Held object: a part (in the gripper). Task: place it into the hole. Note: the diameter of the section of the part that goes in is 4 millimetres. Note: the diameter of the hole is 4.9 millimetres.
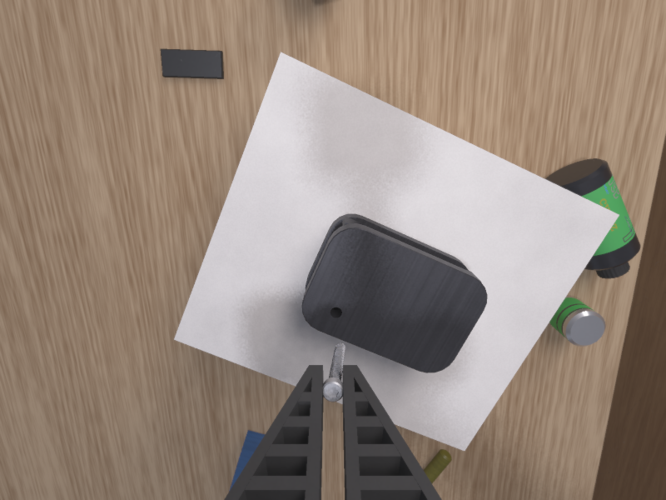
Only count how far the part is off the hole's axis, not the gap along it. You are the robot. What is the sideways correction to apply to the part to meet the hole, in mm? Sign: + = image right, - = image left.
-1.4 mm
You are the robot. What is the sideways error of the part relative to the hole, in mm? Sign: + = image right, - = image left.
+1.4 mm
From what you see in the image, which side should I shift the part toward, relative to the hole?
The left
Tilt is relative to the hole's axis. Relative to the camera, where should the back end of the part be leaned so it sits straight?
Away from the camera
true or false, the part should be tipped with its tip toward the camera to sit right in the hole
true
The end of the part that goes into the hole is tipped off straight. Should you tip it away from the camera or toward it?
toward
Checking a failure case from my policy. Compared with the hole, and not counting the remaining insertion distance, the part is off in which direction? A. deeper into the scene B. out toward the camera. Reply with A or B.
A
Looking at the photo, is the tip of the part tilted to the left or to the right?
To the right.
